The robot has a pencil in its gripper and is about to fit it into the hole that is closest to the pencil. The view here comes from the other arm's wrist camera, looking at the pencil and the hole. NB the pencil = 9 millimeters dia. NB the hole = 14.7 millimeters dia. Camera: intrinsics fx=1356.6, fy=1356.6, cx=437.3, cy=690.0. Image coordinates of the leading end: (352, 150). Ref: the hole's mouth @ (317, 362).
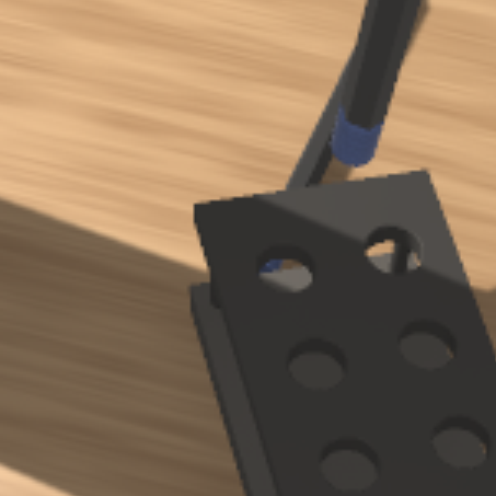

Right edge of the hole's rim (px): (346, 367)
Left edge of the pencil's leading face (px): (335, 146)
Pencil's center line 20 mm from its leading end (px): (371, 81)
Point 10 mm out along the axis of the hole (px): (320, 339)
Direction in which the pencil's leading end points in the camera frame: [-0.24, 0.26, 0.94]
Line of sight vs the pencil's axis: 38 degrees
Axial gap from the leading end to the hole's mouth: 71.8 mm
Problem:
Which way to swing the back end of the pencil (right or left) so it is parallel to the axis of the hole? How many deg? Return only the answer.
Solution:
5 degrees left
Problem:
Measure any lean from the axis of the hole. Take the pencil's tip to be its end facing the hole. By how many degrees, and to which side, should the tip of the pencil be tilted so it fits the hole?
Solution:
5° to the right
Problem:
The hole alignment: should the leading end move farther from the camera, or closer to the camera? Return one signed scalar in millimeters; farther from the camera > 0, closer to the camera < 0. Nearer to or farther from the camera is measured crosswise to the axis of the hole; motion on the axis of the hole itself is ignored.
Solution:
-2.6
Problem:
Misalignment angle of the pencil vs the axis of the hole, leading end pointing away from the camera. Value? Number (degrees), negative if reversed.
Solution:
4
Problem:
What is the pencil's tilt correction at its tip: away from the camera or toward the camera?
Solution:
The tip needs 4° toward the camera.
